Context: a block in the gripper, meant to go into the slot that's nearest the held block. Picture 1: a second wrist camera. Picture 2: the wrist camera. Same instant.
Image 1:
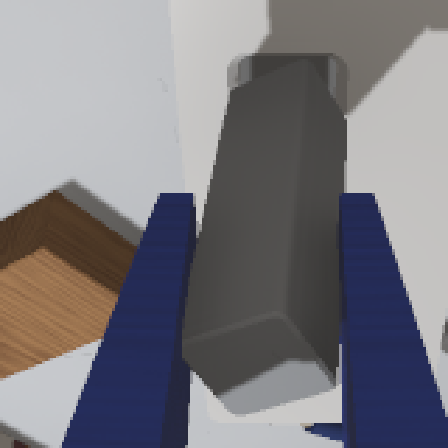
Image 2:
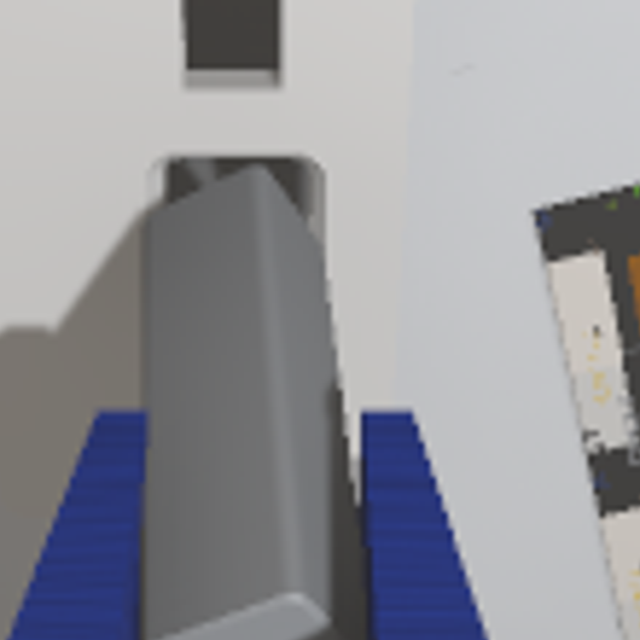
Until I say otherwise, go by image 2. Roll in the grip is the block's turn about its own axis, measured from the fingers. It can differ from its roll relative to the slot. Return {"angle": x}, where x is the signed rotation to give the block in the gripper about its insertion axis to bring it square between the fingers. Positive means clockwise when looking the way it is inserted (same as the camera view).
{"angle": 28.4}

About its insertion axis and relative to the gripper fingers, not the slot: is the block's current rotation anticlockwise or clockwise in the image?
anticlockwise

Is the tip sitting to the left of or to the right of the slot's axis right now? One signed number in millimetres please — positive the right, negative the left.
-0.3

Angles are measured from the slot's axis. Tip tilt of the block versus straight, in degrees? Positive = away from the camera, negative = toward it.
-3.4°

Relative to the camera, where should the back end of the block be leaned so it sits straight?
Toward the camera

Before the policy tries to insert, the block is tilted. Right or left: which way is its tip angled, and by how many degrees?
Left, 4.1 degrees

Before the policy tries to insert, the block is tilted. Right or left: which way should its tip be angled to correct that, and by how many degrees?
Right, 4.1 degrees

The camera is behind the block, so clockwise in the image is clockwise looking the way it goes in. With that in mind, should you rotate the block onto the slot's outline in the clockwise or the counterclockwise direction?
Rotate it in the clockwise direction.

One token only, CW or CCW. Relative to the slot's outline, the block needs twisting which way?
CW
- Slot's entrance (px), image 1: (287, 101)
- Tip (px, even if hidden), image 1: (289, 107)
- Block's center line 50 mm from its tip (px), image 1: (265, 298)
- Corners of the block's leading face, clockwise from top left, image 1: (230, 91), (306, 58), (347, 124), (272, 154)
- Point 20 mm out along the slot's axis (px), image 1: (287, 172)
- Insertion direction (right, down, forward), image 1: [0.00, -0.61, 0.79]
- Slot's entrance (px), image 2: (236, 228)
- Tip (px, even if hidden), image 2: (234, 234)
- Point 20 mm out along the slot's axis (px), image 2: (231, 330)
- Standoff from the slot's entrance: 1.6 mm
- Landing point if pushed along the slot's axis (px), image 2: (234, 227)
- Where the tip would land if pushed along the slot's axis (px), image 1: (289, 102)
